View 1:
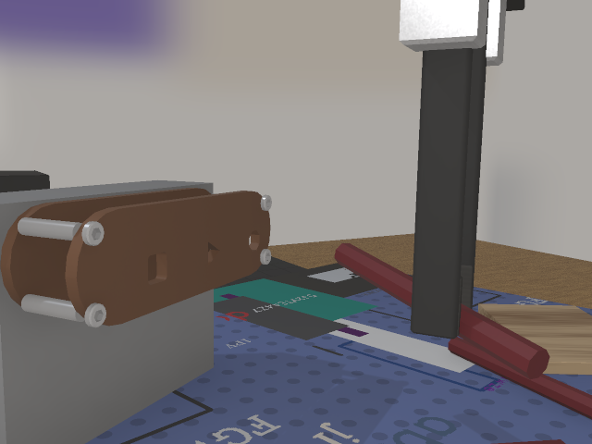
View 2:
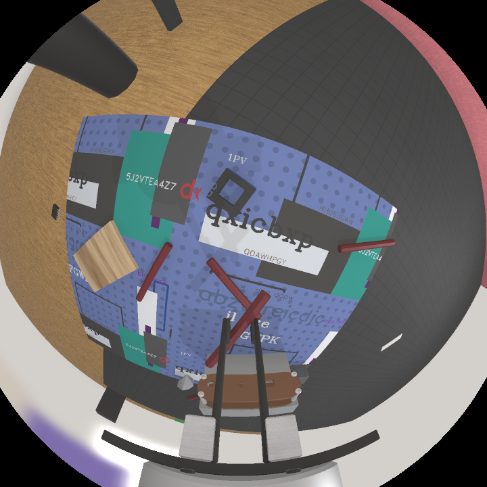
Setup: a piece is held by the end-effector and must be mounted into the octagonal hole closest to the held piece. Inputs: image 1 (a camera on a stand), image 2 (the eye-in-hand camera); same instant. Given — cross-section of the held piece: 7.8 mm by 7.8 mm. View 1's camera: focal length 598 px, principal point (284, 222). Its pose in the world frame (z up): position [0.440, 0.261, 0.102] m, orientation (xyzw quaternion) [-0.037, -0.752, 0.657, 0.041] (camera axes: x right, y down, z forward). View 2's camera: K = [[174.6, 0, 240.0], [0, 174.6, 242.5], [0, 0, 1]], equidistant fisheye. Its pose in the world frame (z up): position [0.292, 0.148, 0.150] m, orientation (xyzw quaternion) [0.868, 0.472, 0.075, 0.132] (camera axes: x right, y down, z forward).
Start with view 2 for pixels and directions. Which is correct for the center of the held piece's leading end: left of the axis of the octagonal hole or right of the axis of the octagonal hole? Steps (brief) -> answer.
Tip at (208, 364), octagonal hole at (210, 383)
Gap along the axis ≈ 39.0 mm
Pushed straight in, it lands at (213, 383)
Its miss has a component of 3.0 px right
Scale that way ≈ 0.96 px/mm
Offset = 3.0 / 0.96 = 3.1 mm
Answer: right

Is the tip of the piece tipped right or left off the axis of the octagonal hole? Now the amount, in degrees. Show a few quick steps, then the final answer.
Tip at (208, 364)
50 mm back along its center line: (239, 328)
If it were straight, that would be at (201, 326)
The difference has a component of 38.5 px right
At about 1.36 px/mm, that's 38.5 / 1.36 = 28.3 mm
Its back end leans asin(28.3 / 50) = 34° that way, so its tip points left
Answer: left, 34 deg
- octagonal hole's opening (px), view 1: (254, 240)
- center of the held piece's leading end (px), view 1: (343, 253)
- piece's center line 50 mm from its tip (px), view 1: (440, 308)
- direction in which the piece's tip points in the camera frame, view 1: [-0.49, -0.29, 0.82]
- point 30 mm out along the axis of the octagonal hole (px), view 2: (206, 370)
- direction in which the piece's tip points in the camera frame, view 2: [-0.54, 0.84, 0.09]
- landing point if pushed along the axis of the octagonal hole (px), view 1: (250, 243)
